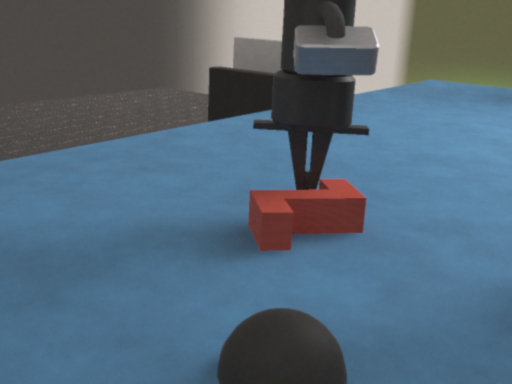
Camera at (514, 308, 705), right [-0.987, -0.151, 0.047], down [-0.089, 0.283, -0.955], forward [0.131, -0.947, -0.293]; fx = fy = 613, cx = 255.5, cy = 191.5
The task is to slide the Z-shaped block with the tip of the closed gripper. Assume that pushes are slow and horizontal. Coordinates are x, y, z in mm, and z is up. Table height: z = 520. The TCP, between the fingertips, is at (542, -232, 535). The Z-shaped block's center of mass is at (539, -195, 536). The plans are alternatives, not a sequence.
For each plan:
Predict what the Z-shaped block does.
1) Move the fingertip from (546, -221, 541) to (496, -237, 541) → It slides, and turns clockwise by about 20° (seen from above).
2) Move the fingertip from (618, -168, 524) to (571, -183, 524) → It slides along with almost no turn.
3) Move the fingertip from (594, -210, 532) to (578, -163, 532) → It slides, and turns counterclockwise by about 30° (seen from above).
